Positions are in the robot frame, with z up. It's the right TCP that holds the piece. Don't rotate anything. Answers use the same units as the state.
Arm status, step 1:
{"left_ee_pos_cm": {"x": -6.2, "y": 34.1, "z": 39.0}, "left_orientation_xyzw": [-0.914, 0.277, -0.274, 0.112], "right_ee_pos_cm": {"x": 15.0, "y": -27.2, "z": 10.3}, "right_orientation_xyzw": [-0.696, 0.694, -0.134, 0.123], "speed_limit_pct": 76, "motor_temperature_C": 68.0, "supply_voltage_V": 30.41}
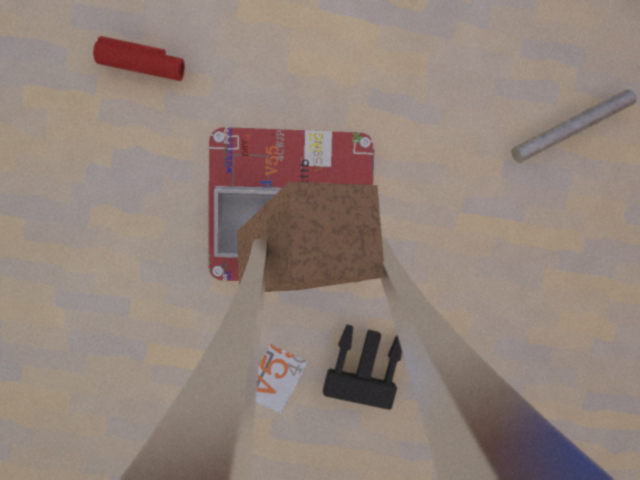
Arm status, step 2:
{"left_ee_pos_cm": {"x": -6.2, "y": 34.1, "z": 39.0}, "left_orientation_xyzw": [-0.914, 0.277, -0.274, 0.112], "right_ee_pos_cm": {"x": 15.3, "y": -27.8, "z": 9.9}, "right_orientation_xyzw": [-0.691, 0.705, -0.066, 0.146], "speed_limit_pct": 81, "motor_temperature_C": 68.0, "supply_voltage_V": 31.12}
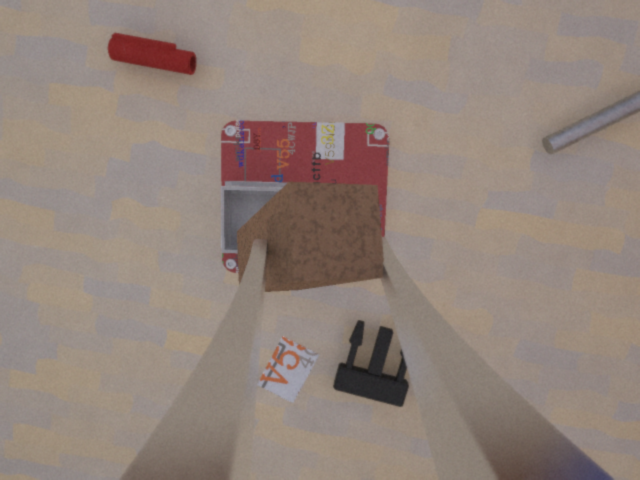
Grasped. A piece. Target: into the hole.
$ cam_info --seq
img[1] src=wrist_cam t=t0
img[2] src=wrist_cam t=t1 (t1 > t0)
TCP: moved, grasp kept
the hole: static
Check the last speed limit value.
81%
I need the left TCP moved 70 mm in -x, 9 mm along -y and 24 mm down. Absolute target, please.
{"x": -13.2, "y": 33.2, "z": 36.6}
